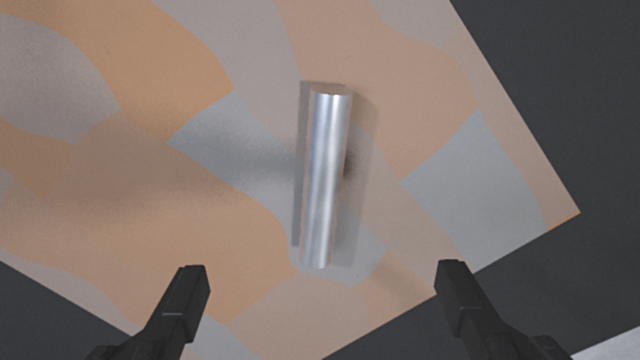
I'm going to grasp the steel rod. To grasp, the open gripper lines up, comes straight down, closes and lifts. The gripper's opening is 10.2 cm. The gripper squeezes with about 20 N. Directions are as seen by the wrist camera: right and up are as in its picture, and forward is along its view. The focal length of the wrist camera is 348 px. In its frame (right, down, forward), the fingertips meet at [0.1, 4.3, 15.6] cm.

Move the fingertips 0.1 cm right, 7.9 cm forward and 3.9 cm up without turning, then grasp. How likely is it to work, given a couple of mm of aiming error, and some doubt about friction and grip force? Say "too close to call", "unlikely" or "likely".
too close to call

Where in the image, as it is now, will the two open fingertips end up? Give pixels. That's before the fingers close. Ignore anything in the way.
[247, 187] and [398, 184]

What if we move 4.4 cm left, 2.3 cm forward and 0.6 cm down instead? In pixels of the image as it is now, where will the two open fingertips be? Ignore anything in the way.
[137, 278] and [334, 273]

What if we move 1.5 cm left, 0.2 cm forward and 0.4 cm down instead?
[176, 285] and [400, 280]

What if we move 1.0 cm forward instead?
[214, 272] and [428, 268]

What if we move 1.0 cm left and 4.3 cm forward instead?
[214, 257] and [392, 253]
